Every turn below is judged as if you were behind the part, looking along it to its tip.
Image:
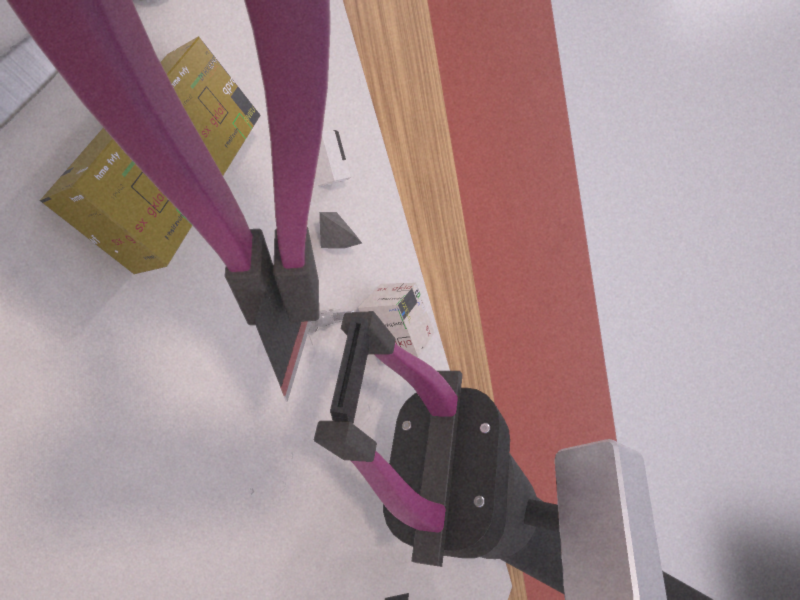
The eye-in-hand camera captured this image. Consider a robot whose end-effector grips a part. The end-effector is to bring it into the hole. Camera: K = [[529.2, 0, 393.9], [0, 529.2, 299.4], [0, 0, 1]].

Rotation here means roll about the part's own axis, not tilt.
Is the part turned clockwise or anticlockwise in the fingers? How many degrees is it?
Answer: 15 degrees clockwise

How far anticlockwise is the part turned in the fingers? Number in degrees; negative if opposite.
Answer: -15
